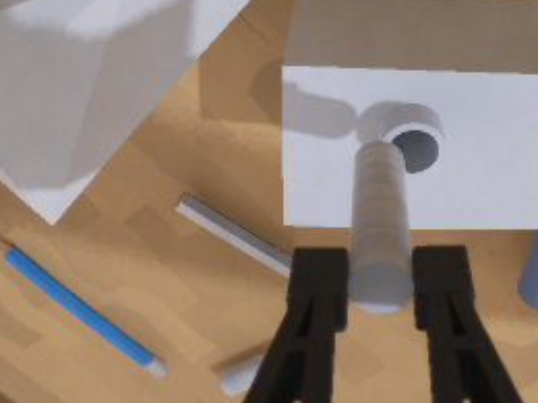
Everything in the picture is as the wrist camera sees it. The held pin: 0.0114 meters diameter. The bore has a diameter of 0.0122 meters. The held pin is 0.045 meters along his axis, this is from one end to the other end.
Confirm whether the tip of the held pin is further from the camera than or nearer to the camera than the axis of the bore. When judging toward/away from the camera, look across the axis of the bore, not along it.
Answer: nearer
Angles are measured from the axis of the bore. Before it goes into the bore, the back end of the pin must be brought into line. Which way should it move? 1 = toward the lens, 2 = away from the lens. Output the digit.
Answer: 2
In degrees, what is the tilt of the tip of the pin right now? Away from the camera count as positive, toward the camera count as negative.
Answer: +5°
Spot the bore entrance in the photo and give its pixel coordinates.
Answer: (413, 152)
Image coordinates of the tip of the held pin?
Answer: (379, 163)
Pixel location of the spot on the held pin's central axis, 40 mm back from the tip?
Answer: (380, 271)
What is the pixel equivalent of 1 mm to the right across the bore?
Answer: 4.3
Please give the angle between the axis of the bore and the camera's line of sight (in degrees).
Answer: 33°
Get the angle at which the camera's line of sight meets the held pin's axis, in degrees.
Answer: 29°
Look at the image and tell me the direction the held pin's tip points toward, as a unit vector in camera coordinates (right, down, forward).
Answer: [0.00, -0.33, 0.94]
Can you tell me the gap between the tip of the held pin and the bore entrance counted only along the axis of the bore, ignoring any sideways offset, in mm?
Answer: 8 mm
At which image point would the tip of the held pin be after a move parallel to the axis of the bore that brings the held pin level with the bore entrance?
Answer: (377, 144)
